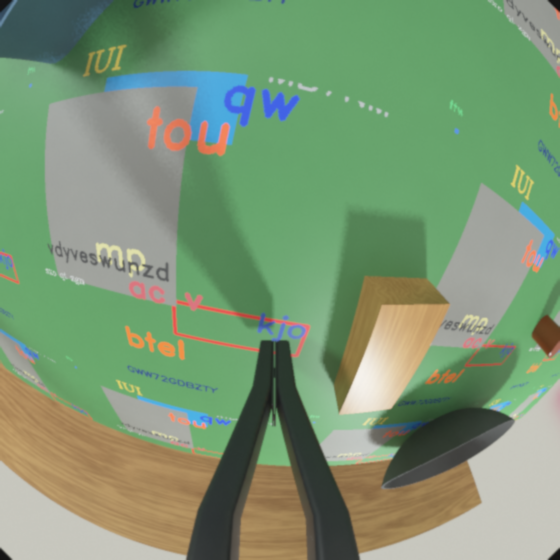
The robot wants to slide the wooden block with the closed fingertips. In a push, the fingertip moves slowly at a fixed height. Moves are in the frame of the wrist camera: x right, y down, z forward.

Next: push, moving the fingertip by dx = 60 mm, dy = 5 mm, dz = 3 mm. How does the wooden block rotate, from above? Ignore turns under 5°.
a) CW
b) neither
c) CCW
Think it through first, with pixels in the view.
The push goes from [274, 354] to [379, 356].
In the view, it goes mostly right.
The center of mass is at [382, 355].
The push's line passes through the center of mass.
Pushing right, through the center of mass, slides it with almost no turn.
Answer: b
